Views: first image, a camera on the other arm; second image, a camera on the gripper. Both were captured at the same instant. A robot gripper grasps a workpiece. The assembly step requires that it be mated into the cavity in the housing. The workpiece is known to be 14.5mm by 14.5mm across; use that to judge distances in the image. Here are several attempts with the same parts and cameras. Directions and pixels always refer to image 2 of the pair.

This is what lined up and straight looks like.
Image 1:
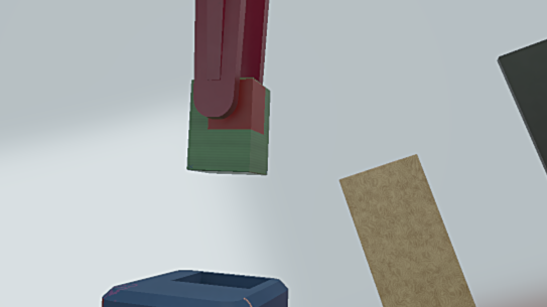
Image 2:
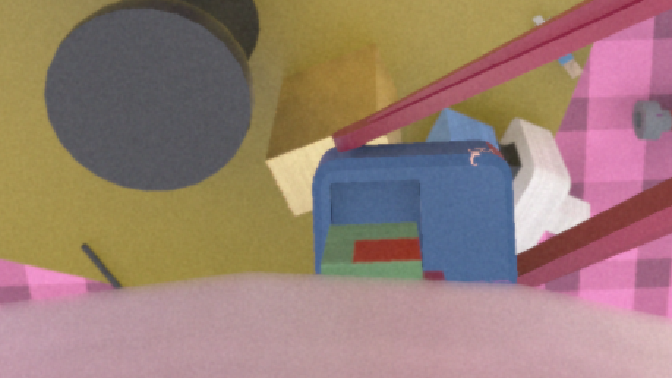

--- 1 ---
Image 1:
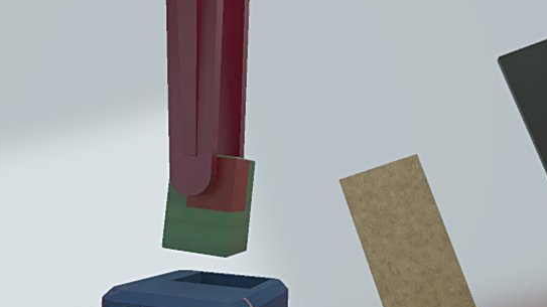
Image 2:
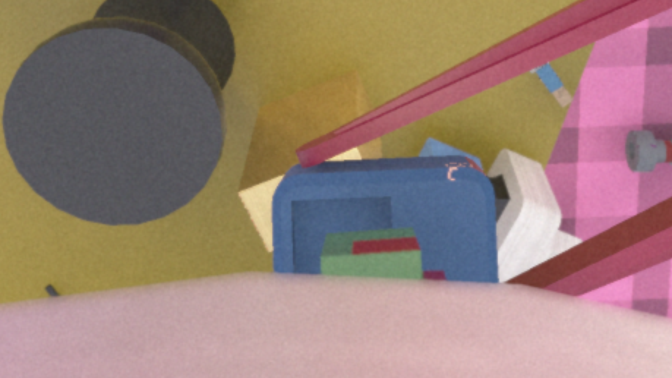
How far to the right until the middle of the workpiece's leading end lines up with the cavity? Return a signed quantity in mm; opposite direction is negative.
-5.2
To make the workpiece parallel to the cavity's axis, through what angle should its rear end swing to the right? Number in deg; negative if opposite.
-1
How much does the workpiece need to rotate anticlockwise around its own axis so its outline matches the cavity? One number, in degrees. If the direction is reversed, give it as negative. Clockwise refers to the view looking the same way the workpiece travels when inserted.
-1
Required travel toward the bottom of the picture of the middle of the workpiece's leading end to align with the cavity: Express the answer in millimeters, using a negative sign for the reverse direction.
-2.4
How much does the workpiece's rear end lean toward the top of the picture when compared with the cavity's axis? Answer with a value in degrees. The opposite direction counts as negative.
+4
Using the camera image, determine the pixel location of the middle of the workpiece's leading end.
(372, 274)

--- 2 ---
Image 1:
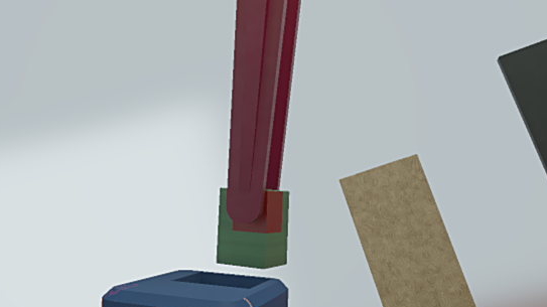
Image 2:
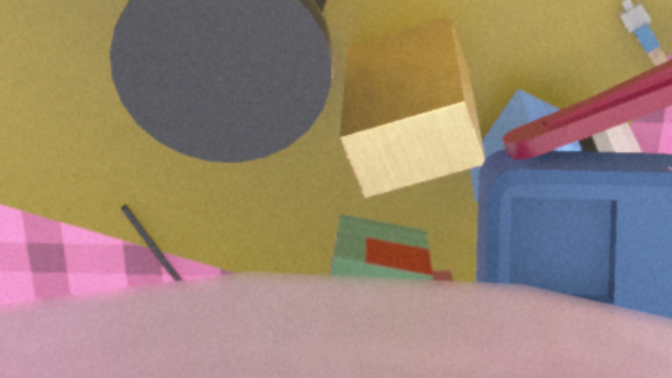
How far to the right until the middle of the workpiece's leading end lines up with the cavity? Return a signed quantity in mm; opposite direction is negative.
+30.8
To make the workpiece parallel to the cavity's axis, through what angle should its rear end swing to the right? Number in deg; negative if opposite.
0
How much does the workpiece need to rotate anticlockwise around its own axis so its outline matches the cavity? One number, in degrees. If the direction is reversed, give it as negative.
+10
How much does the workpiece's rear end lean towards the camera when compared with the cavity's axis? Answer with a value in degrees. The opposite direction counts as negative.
0
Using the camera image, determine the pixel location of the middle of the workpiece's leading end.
(375, 264)

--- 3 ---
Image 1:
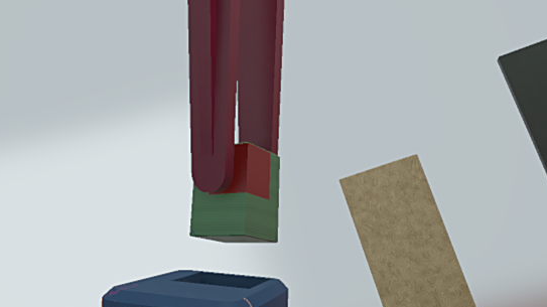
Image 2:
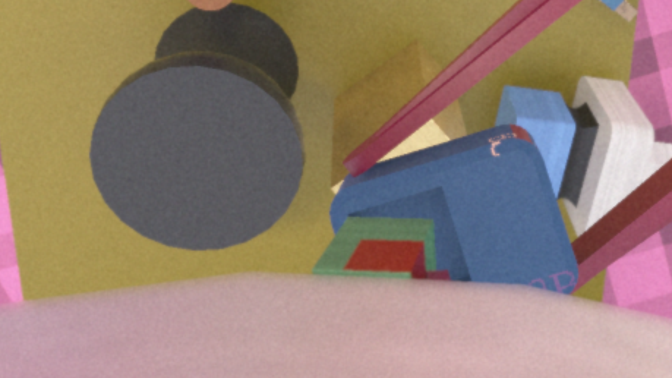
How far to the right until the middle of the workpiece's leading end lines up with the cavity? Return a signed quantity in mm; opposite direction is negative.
+2.4
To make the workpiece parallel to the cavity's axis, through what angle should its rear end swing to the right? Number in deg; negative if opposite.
+7
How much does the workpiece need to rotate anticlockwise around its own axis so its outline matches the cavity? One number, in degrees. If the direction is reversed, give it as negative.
+15
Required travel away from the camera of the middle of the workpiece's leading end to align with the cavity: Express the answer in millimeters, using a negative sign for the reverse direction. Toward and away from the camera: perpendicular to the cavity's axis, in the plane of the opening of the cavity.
+0.4
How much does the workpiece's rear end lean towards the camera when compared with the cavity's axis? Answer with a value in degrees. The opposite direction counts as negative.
-7
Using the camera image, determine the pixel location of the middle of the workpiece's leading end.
(393, 259)
